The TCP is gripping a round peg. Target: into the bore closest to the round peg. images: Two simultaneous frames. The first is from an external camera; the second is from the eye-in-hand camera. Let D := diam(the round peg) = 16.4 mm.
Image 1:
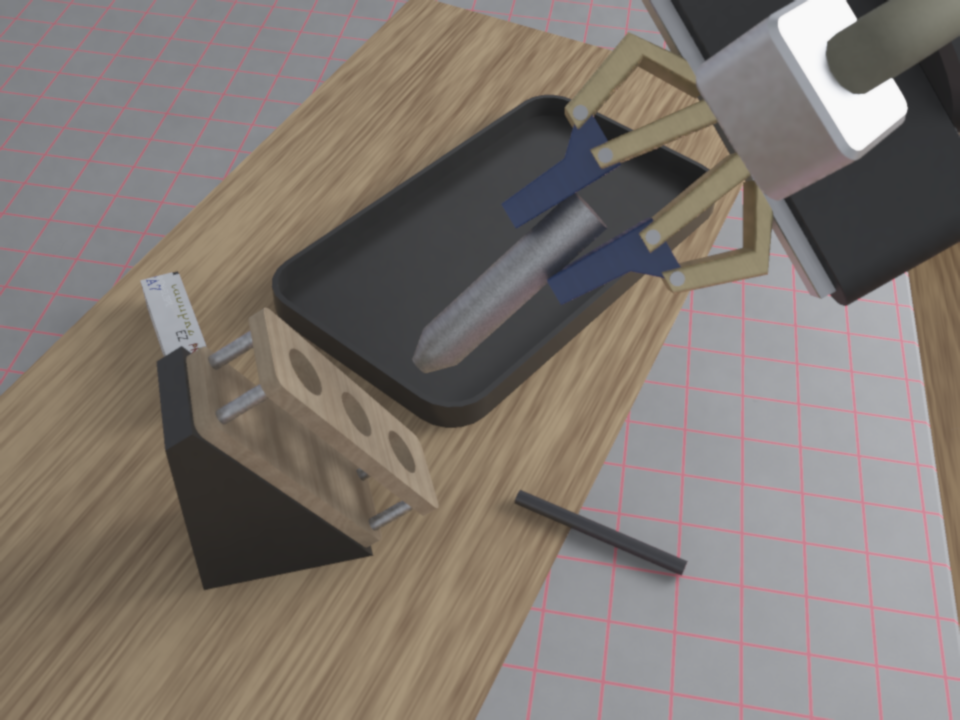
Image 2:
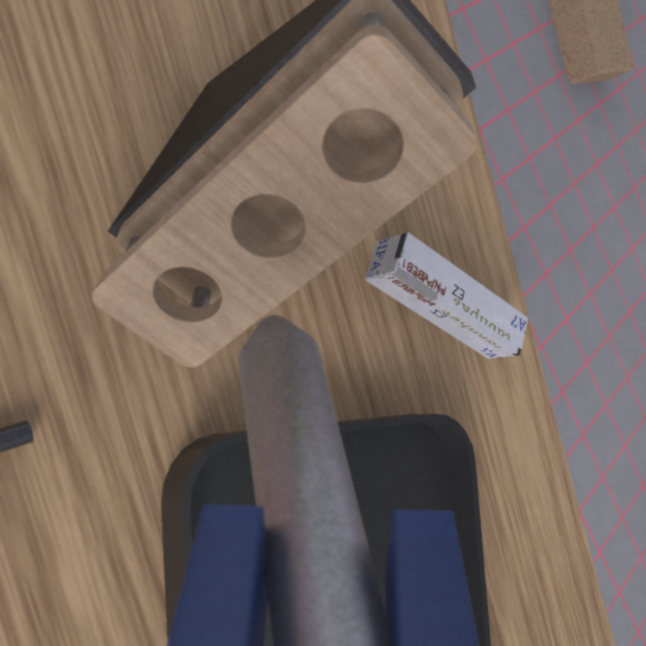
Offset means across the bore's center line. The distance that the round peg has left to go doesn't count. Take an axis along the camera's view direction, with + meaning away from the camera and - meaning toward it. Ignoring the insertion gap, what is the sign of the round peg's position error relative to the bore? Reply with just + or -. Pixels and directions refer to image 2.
+
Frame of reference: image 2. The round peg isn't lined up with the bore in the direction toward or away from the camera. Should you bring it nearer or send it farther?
Nearer
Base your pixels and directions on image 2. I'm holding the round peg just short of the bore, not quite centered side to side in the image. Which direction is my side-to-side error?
Rightward.
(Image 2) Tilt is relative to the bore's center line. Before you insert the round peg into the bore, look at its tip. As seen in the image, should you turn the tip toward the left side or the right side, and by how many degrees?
The right side, 11 degrees
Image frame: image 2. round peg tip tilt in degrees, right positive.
-11
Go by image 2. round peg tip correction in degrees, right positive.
11
